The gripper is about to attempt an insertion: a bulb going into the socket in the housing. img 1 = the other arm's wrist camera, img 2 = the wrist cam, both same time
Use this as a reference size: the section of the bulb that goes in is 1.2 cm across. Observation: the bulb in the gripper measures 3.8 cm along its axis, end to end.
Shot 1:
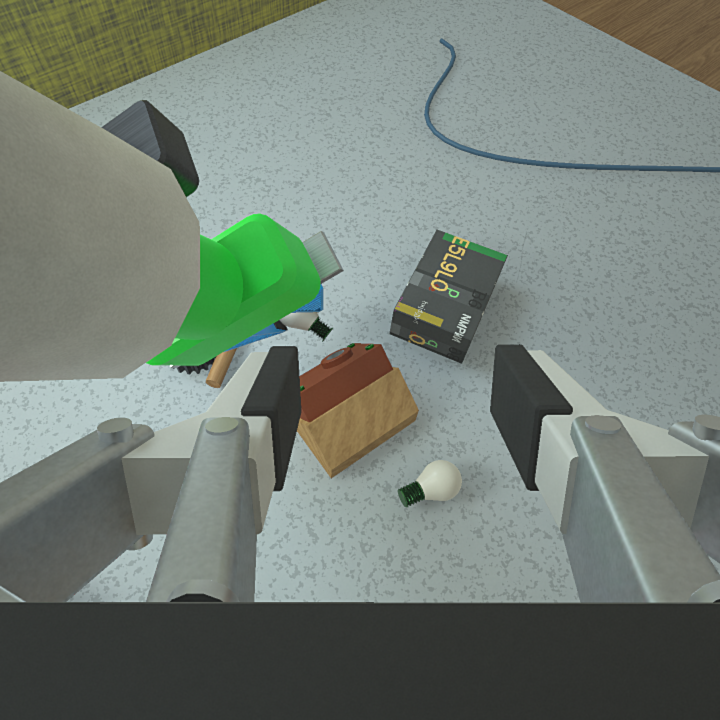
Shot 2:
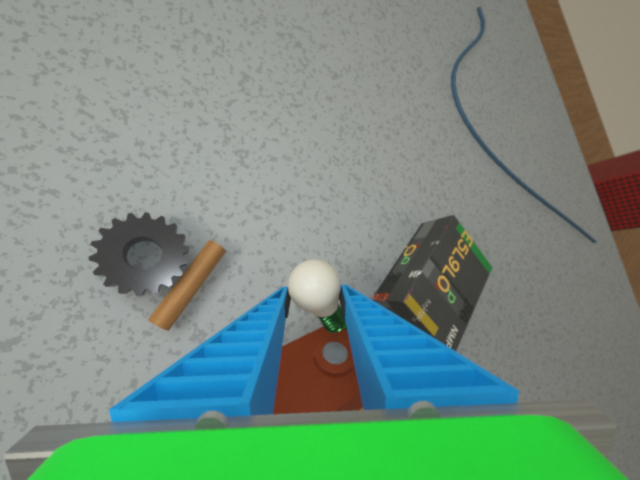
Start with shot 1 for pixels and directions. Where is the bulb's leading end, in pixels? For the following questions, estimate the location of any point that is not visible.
x=328, y=335
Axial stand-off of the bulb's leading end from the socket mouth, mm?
11.9 mm
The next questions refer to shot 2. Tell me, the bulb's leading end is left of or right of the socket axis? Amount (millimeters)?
left, 1.6 mm
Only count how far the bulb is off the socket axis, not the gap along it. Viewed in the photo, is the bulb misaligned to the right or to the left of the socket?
Left
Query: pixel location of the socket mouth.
x=335, y=352
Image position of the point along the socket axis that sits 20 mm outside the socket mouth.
x=339, y=325
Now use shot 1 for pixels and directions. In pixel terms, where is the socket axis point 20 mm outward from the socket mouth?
x=320, y=326
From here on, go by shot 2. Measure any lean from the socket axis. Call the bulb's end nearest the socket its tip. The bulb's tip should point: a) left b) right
a
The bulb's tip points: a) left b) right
b
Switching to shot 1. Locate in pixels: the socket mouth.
x=335, y=354
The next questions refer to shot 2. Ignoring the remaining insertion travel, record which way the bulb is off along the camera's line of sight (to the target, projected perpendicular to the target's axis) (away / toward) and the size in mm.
Away, 7.5 mm
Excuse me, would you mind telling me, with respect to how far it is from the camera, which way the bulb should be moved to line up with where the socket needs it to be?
Nearer the camera
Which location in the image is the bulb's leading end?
x=336, y=323
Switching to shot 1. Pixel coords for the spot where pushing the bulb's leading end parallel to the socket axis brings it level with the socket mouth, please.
x=336, y=351
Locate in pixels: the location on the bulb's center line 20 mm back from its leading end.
x=303, y=315
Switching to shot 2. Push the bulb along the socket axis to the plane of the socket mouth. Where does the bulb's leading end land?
x=333, y=339
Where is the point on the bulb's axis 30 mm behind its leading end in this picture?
x=310, y=279
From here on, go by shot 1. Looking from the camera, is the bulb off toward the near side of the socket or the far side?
Far side
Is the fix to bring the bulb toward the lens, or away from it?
Toward the lens, 7.5 mm.
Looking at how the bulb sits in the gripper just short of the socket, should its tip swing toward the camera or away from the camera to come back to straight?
Its tip should swing 10.4° away from the camera.
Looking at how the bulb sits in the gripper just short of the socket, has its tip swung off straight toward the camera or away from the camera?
Its tip has swung 10.4° toward the camera.
